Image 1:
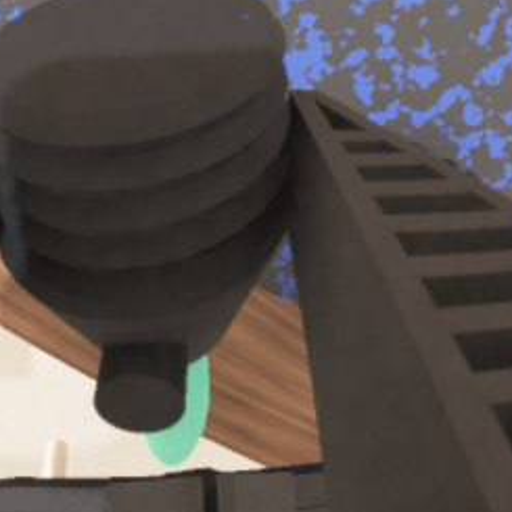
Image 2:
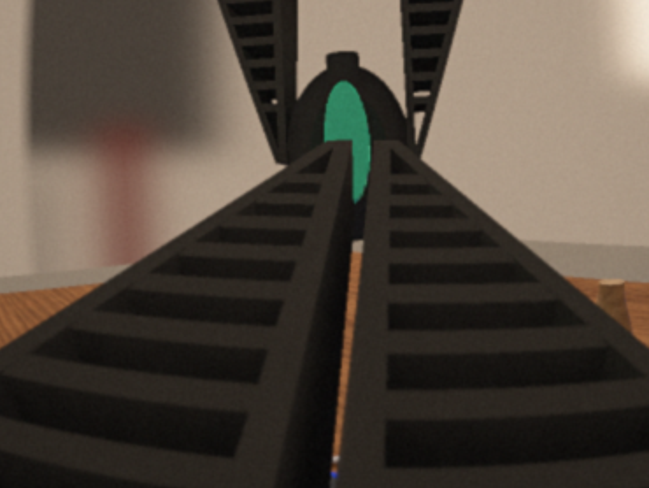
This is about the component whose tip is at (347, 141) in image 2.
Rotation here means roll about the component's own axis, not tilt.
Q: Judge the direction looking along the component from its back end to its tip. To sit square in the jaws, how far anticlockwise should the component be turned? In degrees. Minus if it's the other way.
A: 2
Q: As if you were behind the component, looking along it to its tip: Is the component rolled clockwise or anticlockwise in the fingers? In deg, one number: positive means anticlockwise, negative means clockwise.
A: -2
